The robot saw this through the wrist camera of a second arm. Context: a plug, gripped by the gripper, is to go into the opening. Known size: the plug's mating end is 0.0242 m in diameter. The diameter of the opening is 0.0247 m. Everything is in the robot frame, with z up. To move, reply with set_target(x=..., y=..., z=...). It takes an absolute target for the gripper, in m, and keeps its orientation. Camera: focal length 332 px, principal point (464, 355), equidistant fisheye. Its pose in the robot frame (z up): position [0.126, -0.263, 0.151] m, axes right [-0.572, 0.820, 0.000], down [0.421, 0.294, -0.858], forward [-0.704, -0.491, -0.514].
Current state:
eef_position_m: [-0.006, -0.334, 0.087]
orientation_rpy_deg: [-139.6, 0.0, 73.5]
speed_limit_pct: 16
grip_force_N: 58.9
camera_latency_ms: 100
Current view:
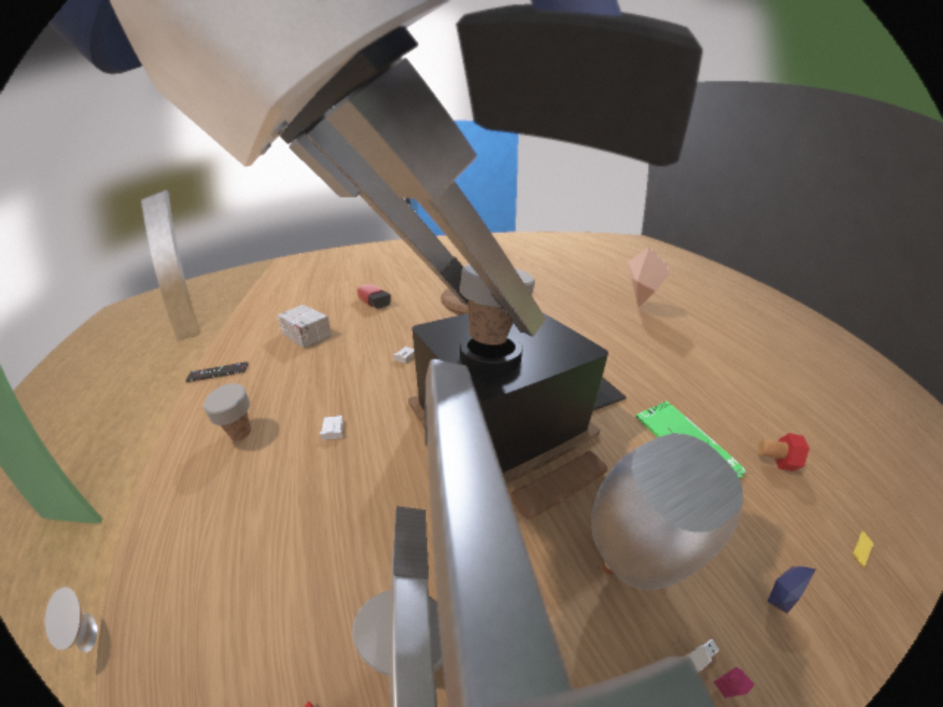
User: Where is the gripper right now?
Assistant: [-0.006, -0.334, 0.087]
